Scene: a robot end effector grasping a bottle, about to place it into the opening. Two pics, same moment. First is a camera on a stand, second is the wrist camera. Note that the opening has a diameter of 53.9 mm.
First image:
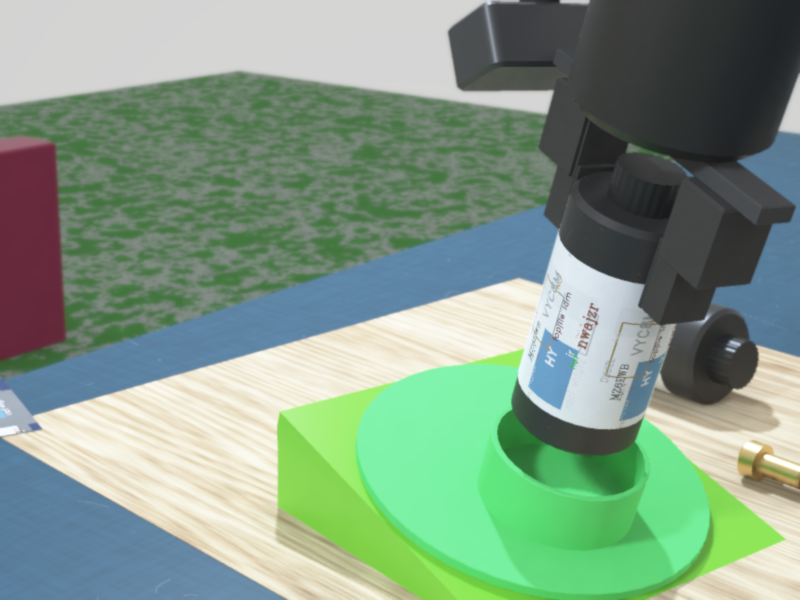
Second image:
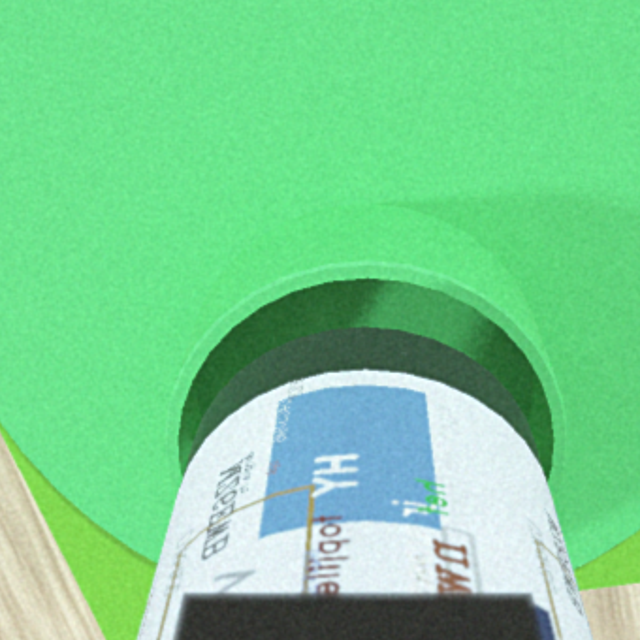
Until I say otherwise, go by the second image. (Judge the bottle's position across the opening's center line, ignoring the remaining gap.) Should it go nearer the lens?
No
